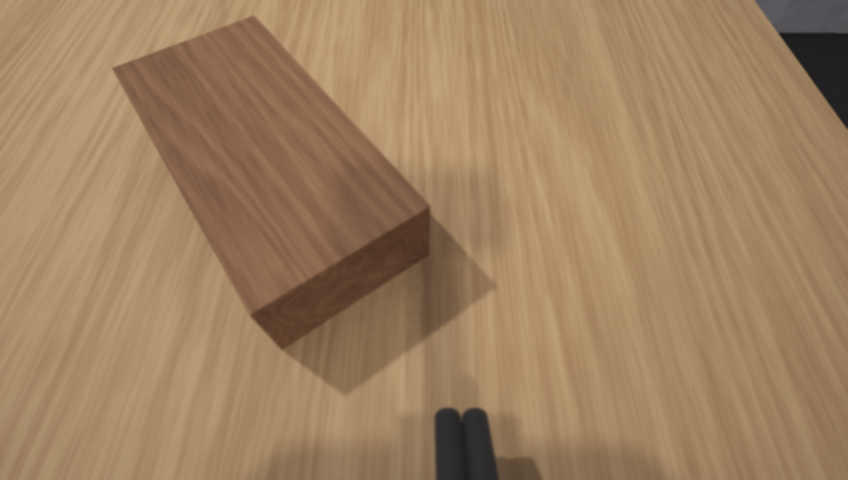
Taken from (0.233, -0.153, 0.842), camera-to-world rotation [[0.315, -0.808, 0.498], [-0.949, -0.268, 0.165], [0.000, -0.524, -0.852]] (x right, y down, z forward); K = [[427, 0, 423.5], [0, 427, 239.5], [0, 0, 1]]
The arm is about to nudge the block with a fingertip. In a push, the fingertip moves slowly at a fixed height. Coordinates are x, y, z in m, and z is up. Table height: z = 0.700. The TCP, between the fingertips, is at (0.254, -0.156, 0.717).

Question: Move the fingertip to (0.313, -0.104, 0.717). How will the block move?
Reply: It slides, and turns counterclockwise by about 10° (seen from above).

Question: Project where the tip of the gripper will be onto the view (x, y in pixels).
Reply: (367, 205)

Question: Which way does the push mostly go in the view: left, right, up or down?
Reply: up

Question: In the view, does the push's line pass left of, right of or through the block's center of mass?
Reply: Right of it

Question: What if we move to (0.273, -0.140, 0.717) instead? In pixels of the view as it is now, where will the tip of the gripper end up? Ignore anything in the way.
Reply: (426, 339)
